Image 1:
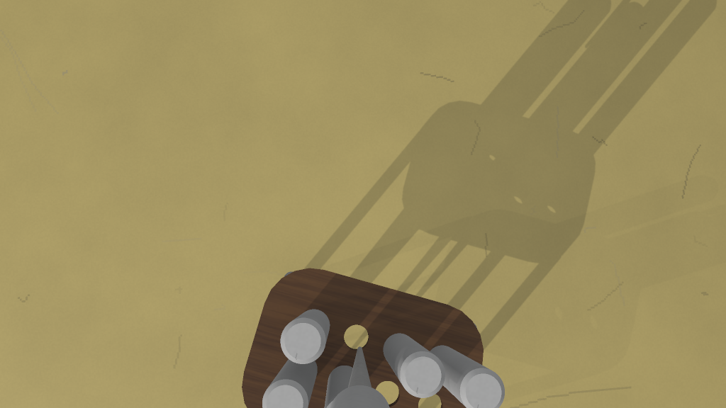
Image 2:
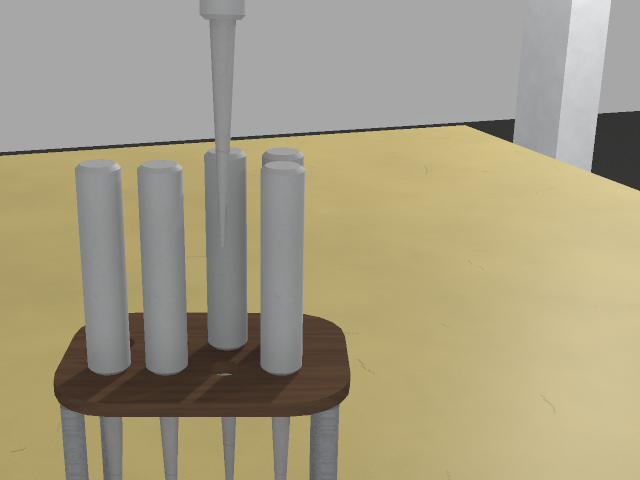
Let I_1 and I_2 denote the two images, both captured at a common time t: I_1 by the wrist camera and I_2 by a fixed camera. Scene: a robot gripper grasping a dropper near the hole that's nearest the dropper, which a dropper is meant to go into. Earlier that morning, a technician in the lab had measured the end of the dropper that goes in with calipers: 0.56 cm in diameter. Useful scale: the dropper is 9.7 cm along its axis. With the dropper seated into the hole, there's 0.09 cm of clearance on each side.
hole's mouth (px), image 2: [224, 368]
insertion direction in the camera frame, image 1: [-0.04, 0.14, 0.99]
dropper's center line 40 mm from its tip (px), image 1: [359, 397]
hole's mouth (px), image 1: [356, 337]
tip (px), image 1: [359, 348]
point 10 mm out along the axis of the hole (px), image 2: [223, 328]
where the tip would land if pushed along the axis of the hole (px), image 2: [224, 368]
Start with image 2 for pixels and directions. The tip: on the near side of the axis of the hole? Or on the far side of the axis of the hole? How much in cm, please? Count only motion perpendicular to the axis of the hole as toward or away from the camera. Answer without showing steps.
0.0 cm
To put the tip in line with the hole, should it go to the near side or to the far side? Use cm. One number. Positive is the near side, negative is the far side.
0.0
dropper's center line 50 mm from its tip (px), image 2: [222, 13]
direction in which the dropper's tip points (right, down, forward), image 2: [-0.02, 0.98, 0.22]
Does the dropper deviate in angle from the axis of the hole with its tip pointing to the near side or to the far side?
near side
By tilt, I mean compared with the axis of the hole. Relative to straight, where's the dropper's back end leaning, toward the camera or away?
It's leaning away from the camera.
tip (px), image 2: [222, 246]
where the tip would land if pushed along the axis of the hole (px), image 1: [356, 337]
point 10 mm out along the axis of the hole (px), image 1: [357, 340]
